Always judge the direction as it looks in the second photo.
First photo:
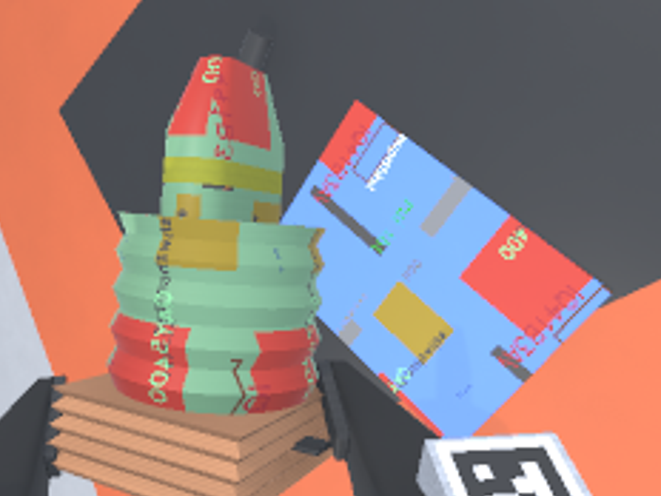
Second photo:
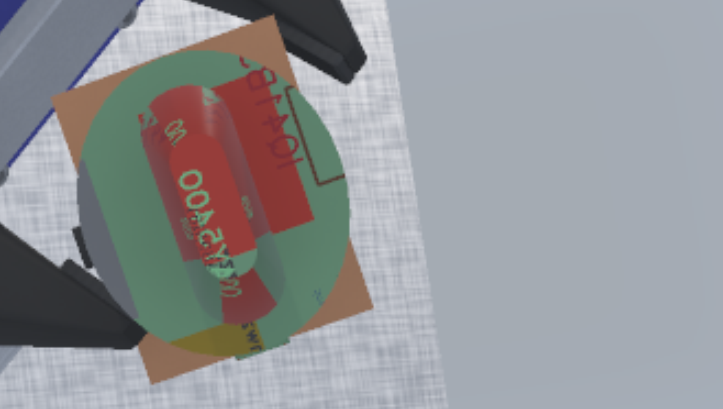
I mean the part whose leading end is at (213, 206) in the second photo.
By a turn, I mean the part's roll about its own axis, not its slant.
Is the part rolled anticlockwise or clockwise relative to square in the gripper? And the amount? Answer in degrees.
32 degrees clockwise
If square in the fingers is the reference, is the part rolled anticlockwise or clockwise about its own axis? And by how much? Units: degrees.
32 degrees clockwise
